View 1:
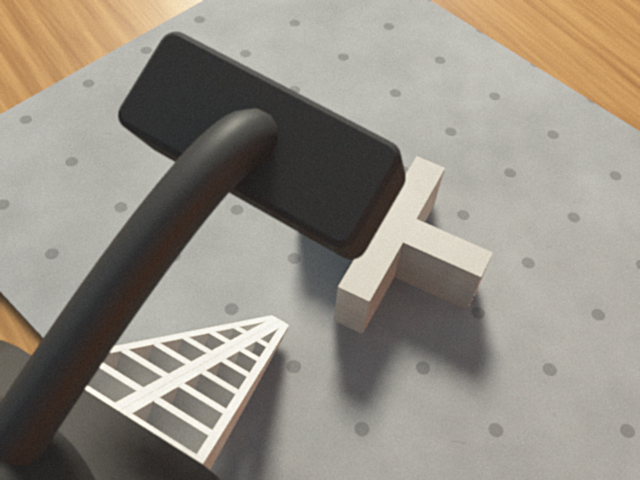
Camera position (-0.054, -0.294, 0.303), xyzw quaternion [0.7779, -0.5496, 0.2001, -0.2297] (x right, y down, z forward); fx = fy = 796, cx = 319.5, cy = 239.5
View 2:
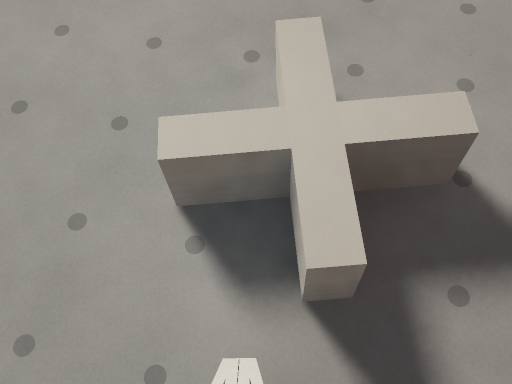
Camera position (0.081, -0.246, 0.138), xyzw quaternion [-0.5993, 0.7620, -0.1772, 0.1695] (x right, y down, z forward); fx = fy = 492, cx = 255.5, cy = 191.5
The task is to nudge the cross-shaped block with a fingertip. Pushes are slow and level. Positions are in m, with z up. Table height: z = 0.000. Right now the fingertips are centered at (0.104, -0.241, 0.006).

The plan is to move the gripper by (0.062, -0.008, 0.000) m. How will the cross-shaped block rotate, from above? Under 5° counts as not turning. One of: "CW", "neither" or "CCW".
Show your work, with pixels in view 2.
The push goes from (239, 365) to (222, 160).
In view 2, it goes mostly up.
The center of mass is at (311, 152). Projected to the push's height, it's at (310, 165).
The push's line passes left of the center of mass.
Pushing up, left of the center of mass, turns it clockwise.
Answer: CW

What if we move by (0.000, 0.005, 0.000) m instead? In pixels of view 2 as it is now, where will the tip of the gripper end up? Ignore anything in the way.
(219, 370)
